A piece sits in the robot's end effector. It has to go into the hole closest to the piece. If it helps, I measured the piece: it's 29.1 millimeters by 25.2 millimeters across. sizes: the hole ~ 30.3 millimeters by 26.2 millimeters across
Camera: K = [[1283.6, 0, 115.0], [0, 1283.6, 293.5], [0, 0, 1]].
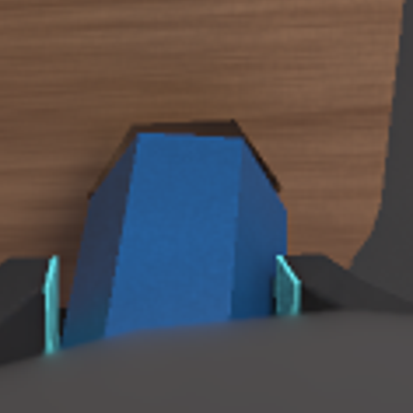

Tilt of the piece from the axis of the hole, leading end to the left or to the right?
Right
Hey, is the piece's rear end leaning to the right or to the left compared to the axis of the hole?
Left
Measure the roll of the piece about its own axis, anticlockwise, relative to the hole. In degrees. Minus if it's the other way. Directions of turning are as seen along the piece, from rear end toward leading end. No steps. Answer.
-2
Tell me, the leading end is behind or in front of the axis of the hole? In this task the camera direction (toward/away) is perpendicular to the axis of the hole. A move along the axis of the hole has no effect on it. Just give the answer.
In front
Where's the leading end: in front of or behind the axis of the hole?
In front
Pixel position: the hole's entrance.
(184, 191)
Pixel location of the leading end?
(188, 205)
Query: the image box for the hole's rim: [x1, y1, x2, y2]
[92, 120, 277, 257]
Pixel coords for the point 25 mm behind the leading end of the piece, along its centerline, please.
(174, 322)
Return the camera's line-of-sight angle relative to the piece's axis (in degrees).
39 degrees
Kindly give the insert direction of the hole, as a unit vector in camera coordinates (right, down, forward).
[0.00, -0.68, 0.74]
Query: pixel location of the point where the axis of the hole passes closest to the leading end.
(187, 227)
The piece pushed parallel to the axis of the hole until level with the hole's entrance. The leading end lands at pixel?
(185, 169)
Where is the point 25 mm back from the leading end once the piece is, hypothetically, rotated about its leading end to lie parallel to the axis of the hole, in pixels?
(196, 323)
